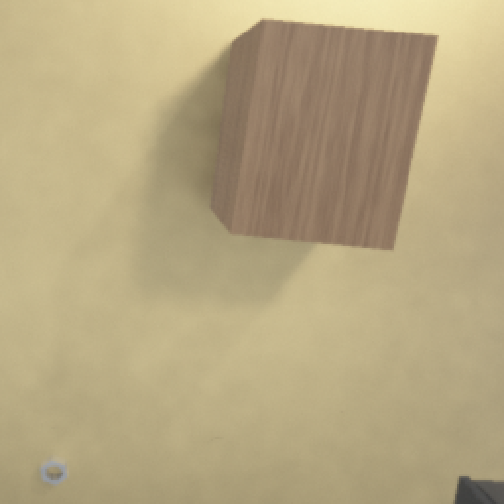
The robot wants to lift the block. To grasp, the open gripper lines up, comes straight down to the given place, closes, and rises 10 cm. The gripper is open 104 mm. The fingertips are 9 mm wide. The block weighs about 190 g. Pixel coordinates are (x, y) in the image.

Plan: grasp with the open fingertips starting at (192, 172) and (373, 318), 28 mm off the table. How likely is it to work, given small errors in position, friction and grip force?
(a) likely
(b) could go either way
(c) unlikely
c
